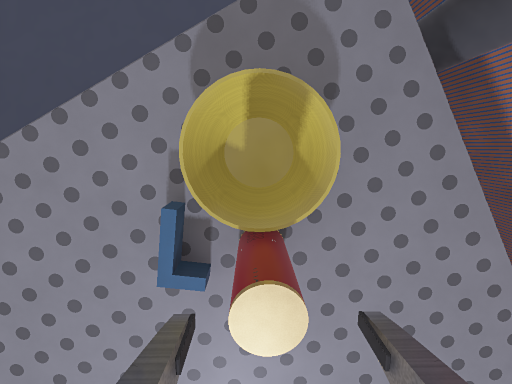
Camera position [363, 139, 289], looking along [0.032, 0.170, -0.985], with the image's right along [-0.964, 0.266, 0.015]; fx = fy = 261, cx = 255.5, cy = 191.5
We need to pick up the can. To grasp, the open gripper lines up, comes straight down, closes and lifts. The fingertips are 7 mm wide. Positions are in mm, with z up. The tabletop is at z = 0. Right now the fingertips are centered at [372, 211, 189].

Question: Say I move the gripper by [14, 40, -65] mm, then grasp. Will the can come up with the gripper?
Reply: Yes

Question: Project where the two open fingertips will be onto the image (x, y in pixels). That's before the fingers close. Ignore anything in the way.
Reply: [214, 312] and [313, 311]
